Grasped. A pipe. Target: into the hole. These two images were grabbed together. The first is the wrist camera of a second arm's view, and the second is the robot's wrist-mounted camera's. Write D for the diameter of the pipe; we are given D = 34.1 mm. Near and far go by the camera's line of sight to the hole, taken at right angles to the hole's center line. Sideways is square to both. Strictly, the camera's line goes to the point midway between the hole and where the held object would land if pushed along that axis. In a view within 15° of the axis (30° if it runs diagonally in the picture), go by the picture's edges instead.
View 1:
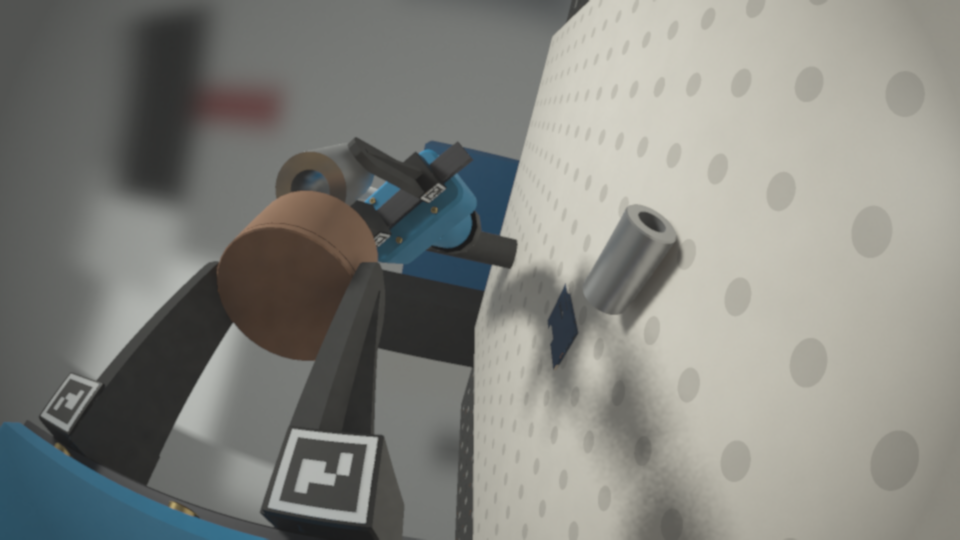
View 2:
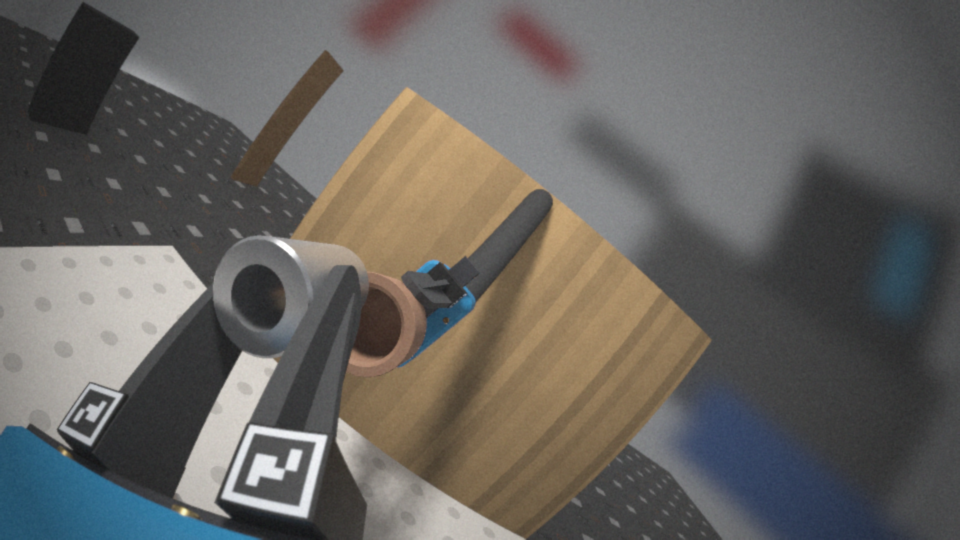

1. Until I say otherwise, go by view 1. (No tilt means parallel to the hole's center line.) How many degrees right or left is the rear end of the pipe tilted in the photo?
7° right.

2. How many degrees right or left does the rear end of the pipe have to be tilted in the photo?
7° left.

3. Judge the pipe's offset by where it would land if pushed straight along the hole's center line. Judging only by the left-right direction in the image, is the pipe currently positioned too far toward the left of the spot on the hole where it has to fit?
Yes

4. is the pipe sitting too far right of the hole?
no

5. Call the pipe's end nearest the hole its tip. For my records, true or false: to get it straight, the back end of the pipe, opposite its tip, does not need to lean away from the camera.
True

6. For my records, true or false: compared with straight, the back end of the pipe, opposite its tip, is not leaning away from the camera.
False

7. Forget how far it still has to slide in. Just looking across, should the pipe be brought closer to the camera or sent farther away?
farther away

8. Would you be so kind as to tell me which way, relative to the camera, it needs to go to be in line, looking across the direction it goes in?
Away from the camera

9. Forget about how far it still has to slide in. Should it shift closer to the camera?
No
